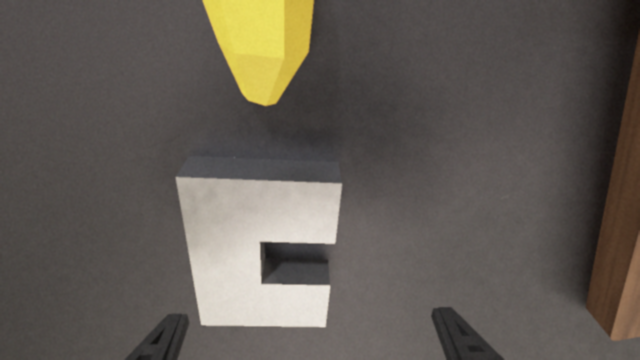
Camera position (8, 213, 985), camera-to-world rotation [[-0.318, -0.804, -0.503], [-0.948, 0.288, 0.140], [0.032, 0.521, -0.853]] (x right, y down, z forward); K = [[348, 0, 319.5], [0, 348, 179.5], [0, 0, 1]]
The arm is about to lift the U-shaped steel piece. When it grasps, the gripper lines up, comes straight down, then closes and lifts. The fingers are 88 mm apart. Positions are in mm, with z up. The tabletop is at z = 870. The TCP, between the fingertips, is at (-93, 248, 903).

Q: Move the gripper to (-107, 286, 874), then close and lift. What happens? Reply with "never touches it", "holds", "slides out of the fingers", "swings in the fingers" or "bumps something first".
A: slides out of the fingers
